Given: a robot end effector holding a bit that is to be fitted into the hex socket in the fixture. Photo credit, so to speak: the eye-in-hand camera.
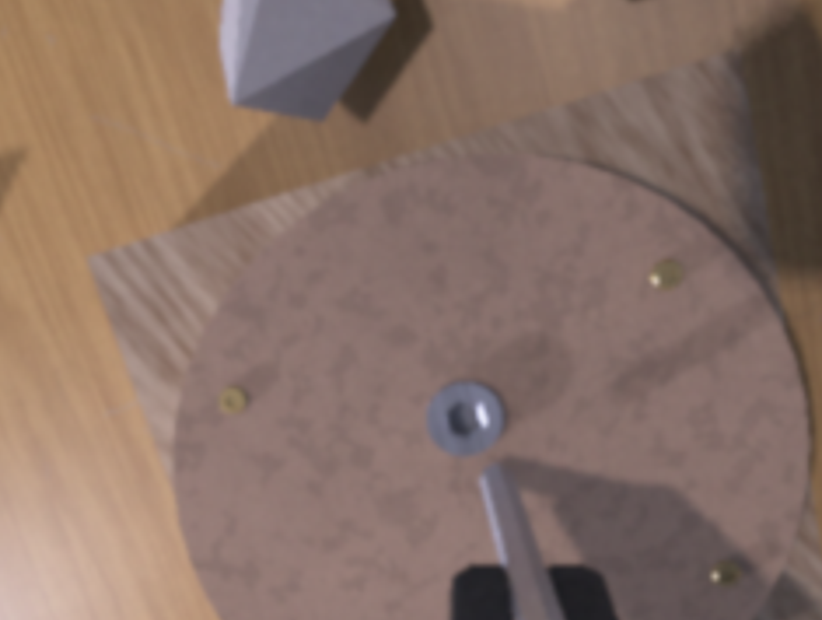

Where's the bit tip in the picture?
(496, 476)
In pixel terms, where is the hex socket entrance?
(464, 420)
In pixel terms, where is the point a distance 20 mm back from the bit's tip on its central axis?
(513, 532)
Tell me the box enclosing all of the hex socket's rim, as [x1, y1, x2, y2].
[446, 403, 482, 437]
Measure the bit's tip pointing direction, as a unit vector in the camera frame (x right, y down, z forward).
[0.04, -0.38, 0.93]
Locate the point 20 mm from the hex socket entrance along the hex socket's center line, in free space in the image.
(471, 460)
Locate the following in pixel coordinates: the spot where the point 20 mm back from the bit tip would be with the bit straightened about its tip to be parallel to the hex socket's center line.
(508, 525)
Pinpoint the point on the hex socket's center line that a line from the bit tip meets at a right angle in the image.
(465, 422)
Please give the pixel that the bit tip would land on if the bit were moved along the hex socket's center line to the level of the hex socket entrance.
(495, 473)
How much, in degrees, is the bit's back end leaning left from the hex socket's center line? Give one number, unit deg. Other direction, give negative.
-1
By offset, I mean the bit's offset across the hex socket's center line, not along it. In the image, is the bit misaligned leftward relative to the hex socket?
No
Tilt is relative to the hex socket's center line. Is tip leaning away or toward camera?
toward
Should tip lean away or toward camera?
away
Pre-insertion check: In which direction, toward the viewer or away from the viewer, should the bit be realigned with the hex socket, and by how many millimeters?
Toward the viewer, 9 mm
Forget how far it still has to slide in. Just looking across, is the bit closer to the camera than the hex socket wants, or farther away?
farther away
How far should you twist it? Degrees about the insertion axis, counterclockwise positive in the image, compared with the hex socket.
+18
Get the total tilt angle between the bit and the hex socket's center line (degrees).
3
